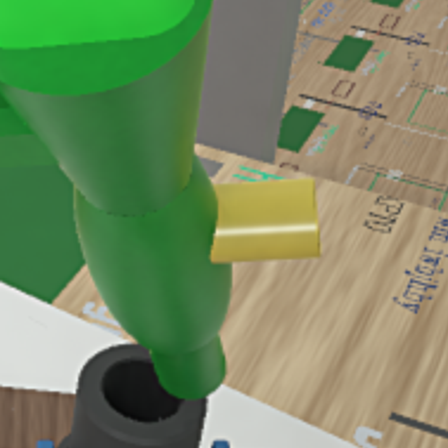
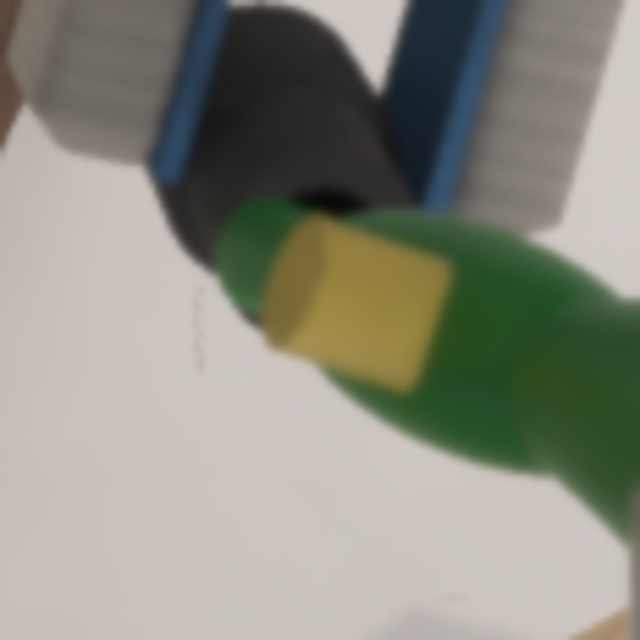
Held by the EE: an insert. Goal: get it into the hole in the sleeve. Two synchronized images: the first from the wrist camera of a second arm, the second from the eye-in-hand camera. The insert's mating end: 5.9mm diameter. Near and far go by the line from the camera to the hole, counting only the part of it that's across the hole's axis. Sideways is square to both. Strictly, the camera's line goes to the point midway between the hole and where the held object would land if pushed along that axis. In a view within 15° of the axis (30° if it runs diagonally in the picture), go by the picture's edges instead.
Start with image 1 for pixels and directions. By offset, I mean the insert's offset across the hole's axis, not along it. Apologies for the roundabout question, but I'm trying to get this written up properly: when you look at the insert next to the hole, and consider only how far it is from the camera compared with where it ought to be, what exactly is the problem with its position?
It's too far from the camera
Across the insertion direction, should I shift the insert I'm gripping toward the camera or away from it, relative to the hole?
I should shift it toward the camera.
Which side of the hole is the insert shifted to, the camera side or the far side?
The far side, 1 mm.
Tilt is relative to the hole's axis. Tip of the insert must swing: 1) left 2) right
1
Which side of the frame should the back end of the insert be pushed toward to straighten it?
Right
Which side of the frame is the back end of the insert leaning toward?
Left
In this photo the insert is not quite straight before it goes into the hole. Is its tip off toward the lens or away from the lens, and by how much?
Away from the lens, 17°
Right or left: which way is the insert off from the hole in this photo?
It's off to the right.
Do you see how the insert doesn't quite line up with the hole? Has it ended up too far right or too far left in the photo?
It's ended up too far right.
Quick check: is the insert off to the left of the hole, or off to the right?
It's off to the right.
